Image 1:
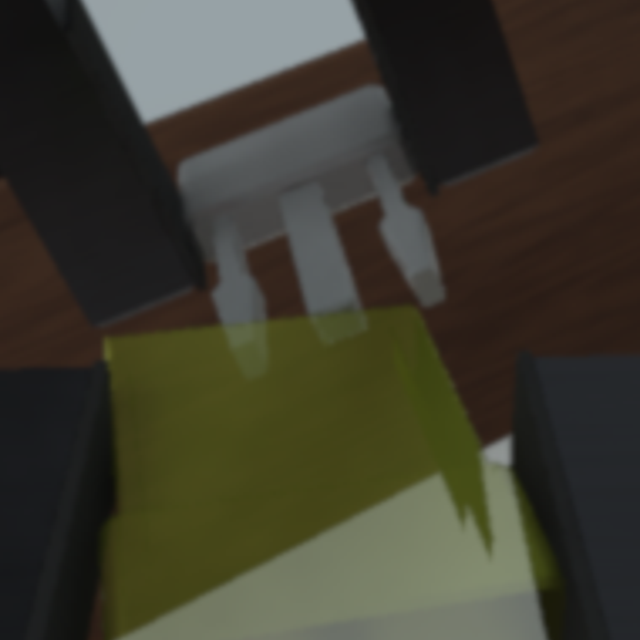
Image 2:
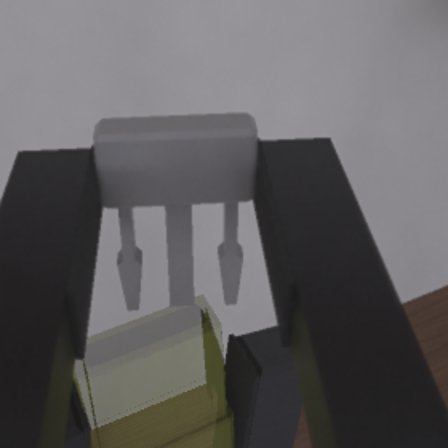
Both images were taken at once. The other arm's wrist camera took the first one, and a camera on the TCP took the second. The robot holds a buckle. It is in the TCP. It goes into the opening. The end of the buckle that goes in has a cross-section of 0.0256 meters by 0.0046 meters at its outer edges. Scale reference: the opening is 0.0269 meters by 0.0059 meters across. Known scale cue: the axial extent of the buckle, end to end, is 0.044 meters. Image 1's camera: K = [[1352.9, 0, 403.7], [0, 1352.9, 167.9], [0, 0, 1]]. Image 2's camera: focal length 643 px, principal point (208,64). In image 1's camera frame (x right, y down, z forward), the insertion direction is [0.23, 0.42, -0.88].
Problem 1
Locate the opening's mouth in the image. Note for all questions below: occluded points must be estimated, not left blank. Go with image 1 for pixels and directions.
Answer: (264,362)

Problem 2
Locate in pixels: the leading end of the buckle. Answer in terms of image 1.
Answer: (339,323)

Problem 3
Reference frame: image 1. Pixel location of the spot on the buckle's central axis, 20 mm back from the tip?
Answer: (312,230)

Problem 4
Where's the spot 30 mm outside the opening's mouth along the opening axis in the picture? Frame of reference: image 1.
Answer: (229,227)

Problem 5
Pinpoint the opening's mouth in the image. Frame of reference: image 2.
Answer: (145,334)

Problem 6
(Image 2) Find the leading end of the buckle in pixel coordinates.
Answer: (181,299)

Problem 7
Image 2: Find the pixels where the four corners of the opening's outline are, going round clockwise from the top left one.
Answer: (79,347), (198,302), (209,321), (86,369)

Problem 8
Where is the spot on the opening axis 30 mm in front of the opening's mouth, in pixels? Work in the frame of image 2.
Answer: (130,220)

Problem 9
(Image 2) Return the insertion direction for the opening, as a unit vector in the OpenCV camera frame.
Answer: [0.05, 0.90, 0.42]

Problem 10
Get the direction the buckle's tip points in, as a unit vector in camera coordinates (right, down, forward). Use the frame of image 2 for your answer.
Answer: [0.01, 0.90, 0.45]

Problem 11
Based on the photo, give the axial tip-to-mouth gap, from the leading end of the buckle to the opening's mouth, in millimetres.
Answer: 5.7

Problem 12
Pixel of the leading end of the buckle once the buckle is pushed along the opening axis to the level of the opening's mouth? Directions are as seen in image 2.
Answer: (183,319)

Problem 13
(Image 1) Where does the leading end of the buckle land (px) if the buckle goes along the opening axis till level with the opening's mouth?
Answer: (350,352)

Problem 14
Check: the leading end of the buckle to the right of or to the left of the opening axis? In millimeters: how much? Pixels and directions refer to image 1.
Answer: 8.5 mm right

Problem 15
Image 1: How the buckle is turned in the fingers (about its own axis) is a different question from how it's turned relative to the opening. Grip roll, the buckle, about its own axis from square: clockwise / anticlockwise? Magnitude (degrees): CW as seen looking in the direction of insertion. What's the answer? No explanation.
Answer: 0.0 degrees

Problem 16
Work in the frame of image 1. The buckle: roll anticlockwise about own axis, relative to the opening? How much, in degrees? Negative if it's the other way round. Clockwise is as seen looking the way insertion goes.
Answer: -20.6

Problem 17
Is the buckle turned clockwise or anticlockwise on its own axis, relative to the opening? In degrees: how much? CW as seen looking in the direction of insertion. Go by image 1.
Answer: 20.6 degrees clockwise

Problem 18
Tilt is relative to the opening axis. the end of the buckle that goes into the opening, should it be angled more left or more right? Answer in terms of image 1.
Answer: right

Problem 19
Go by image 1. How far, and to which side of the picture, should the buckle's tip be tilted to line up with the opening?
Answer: 2.1° to the right

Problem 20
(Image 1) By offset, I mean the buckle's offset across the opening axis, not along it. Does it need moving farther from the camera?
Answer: No.

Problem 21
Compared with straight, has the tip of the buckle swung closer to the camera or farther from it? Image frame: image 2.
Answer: farther

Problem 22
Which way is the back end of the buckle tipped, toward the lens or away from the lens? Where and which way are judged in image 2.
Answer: Toward the lens
